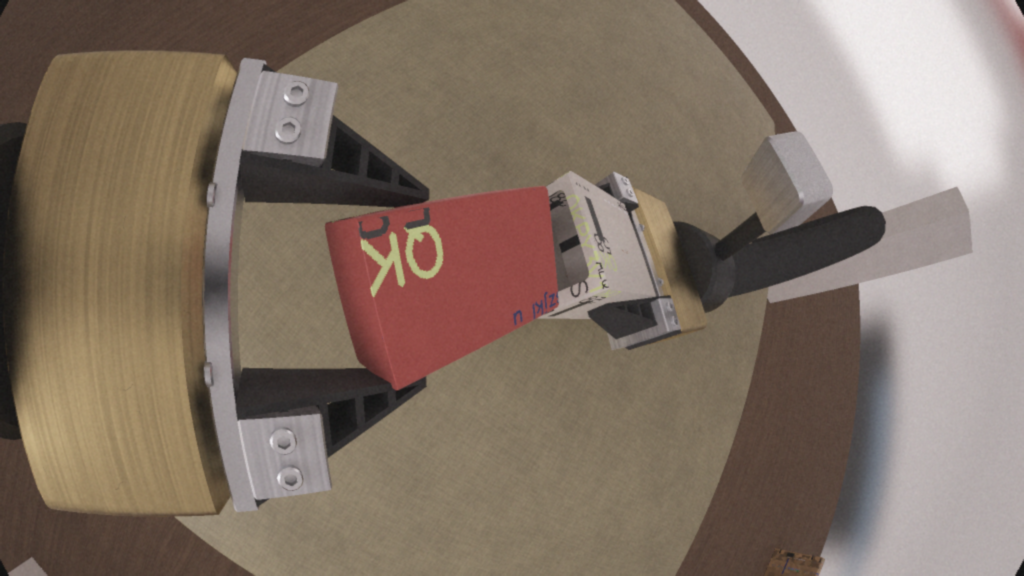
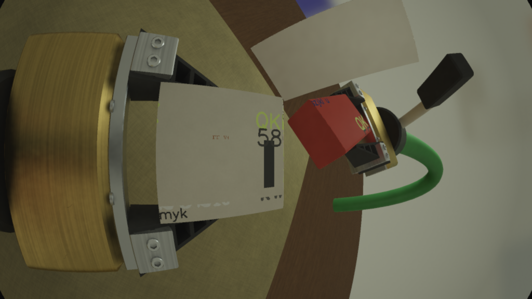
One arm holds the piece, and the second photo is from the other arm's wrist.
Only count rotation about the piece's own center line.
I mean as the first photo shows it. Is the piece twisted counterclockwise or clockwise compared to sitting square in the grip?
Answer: clockwise

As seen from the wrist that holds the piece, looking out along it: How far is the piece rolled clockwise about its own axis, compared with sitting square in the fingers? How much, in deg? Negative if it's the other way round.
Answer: 7
